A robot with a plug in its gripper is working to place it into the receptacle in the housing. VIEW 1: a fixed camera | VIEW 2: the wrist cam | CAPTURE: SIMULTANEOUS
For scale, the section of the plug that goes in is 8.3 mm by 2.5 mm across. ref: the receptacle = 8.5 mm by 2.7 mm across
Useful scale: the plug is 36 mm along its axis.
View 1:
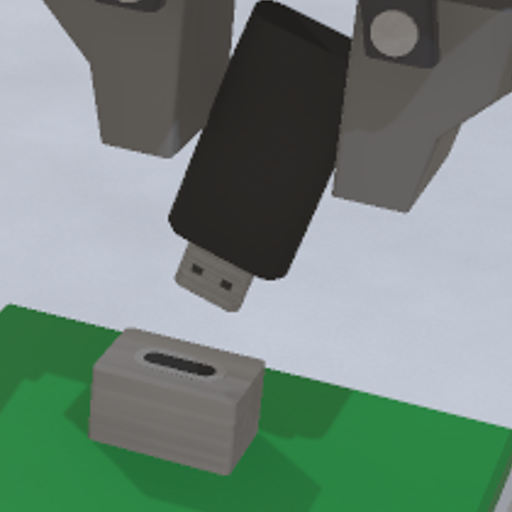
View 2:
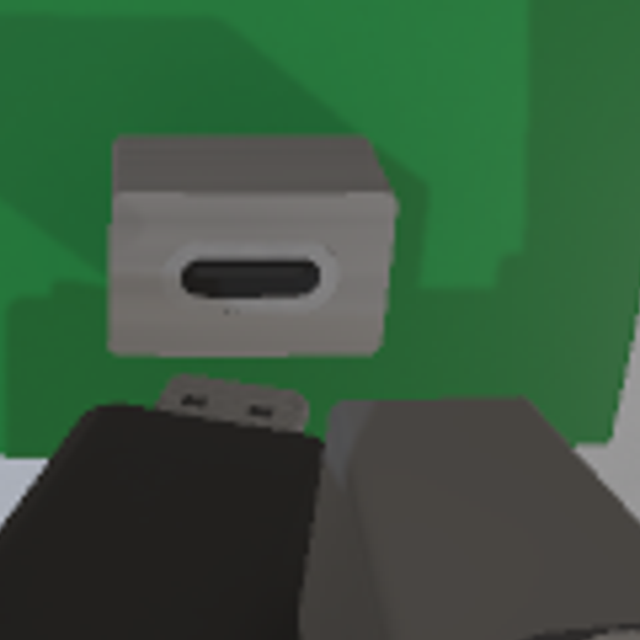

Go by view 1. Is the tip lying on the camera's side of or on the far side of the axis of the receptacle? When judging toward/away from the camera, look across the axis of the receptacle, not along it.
far side

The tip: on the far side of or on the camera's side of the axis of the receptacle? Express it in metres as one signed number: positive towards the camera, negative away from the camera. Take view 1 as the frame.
-0.0036

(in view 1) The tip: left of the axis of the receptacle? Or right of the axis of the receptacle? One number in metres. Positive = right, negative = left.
0.0022

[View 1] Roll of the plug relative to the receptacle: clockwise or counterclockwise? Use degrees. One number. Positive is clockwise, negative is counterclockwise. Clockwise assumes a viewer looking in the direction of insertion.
1.1

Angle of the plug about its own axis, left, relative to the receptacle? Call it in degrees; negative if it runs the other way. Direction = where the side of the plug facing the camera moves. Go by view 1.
1.1

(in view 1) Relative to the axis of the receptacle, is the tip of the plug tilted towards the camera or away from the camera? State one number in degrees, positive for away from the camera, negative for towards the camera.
10.4

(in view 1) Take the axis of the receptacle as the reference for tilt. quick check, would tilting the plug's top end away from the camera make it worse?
no
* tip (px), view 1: x=206, y=294
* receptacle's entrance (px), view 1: x=179, y=364
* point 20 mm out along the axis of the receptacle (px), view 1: x=195, y=202
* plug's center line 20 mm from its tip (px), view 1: x=265, y=155
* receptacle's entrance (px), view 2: x=251, y=277
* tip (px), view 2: x=238, y=399
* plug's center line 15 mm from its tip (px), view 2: x=171, y=538
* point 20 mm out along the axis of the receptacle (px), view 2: x=286, y=474
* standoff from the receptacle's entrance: 0.0073 m
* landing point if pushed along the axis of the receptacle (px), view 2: x=229, y=335
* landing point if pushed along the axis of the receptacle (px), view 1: x=200, y=351

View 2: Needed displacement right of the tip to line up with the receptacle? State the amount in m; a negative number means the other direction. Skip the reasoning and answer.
0.0018

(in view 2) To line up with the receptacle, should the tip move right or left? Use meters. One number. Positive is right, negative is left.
0.0018

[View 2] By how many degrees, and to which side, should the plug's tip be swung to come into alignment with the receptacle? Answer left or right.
14.9 degrees, left

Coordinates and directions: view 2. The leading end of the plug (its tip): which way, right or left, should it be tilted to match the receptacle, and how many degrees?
Left, 14.9°
